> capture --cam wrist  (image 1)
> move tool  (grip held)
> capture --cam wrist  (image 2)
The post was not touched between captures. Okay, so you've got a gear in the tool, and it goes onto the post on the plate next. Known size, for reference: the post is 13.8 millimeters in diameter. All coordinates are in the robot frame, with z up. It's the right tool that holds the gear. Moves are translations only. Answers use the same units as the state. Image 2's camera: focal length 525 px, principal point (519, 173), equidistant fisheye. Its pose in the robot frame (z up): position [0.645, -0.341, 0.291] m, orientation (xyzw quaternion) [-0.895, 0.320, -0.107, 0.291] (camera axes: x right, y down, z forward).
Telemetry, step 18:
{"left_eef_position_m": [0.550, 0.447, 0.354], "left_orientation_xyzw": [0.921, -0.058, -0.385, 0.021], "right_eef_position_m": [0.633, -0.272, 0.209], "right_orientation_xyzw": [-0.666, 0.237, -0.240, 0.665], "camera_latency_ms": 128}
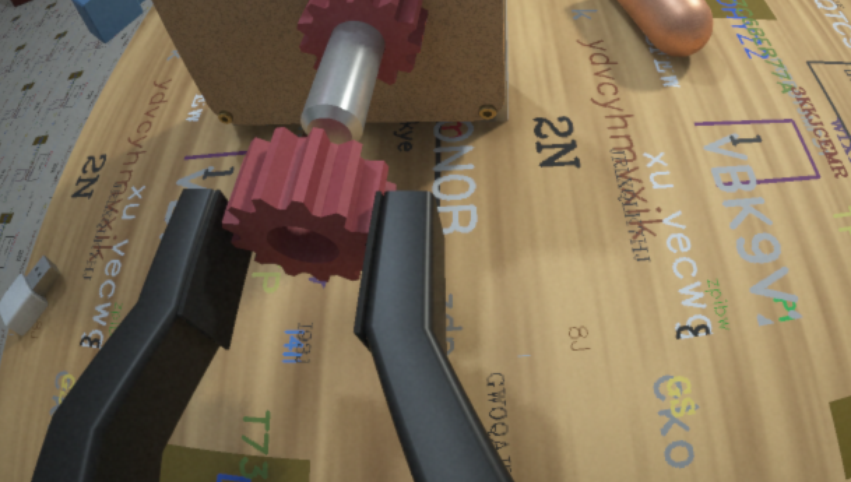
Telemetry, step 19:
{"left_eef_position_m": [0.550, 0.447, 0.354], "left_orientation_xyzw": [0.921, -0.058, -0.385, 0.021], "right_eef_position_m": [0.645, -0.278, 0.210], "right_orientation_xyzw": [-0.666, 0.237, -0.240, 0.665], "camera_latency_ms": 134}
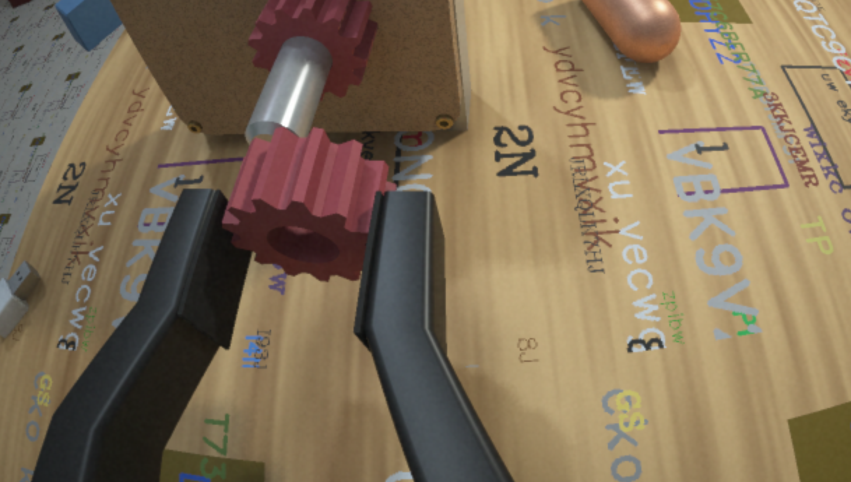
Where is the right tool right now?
[0.645, -0.278, 0.210]

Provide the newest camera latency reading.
134 ms
